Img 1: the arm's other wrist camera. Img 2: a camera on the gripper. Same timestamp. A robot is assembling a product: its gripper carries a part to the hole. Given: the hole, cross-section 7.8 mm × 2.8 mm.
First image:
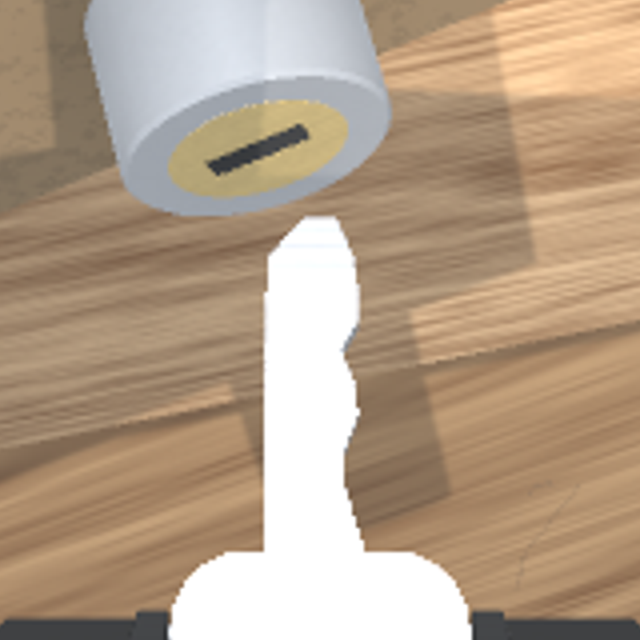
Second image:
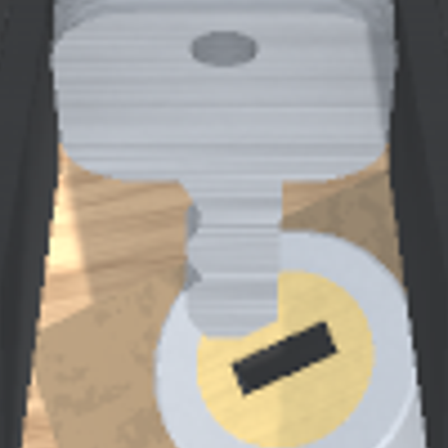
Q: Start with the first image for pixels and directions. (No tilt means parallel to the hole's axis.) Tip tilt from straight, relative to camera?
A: 4° toward the camera.
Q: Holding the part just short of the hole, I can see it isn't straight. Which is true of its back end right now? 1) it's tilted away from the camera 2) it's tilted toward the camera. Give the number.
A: 1
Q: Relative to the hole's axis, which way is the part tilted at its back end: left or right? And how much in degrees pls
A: Left, 15 degrees
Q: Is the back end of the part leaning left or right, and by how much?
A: Left, 15°
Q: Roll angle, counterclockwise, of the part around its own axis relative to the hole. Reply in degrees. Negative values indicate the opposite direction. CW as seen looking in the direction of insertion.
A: -20
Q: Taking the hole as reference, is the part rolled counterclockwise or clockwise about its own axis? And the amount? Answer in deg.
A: Clockwise, 20 degrees
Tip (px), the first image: (320, 224)
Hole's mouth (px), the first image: (258, 150)
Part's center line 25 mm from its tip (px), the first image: (320, 564)
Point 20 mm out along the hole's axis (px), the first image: (326, 398)
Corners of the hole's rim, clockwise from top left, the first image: (203, 162), (300, 123), (313, 137), (218, 176)
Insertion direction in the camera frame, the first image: [-0.25, -0.91, 0.33]
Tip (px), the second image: (223, 322)
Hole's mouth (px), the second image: (284, 358)
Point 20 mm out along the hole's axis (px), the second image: (217, 262)
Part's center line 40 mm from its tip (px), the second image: (223, 29)
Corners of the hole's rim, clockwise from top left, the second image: (230, 363), (324, 319), (338, 353), (243, 397)
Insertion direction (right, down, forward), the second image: [0.25, 0.52, 0.82]
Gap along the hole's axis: 6.6 mm
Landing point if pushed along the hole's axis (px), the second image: (245, 352)
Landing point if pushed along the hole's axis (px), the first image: (297, 146)
